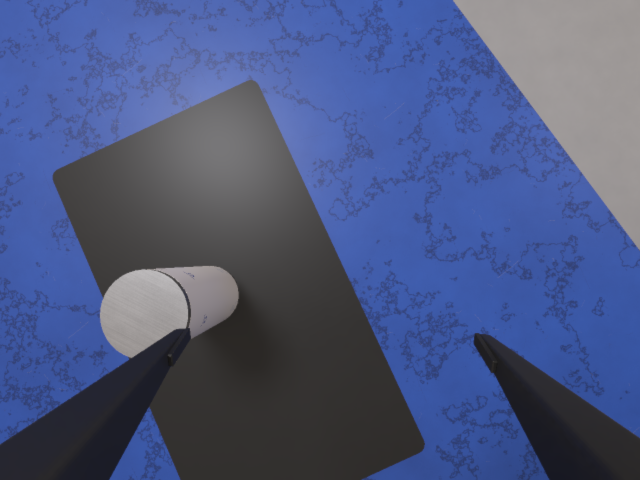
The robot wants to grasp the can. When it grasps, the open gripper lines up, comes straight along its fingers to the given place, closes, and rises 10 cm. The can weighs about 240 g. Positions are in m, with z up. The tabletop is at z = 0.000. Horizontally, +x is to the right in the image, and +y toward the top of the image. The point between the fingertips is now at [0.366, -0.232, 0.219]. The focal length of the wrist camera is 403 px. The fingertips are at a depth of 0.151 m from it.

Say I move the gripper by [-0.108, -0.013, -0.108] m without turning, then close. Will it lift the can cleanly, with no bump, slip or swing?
Yes.

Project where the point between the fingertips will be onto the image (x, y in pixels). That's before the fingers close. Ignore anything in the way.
[165, 323]

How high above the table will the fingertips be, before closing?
0.111 m
